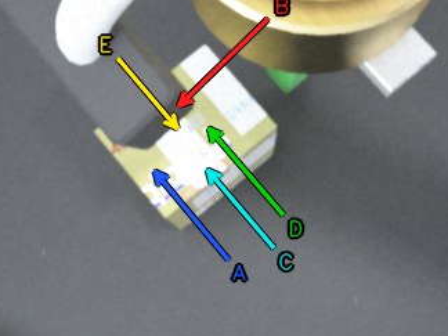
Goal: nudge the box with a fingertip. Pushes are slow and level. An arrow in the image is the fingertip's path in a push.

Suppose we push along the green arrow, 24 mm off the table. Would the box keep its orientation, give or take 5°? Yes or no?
No
